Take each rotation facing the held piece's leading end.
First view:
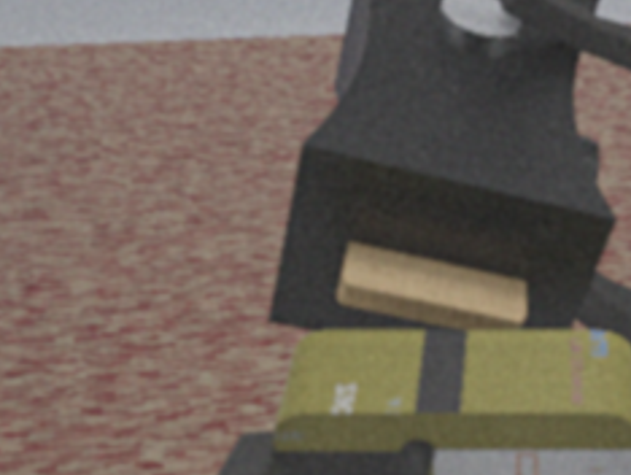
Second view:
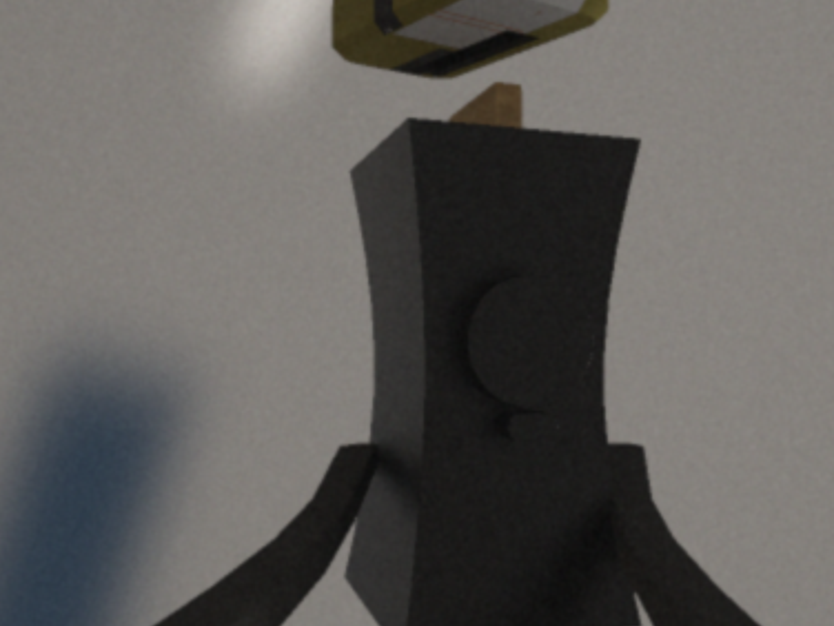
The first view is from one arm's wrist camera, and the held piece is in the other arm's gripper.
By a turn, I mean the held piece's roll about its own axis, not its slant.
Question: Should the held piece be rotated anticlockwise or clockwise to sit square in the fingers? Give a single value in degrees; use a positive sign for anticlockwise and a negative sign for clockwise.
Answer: -22.3
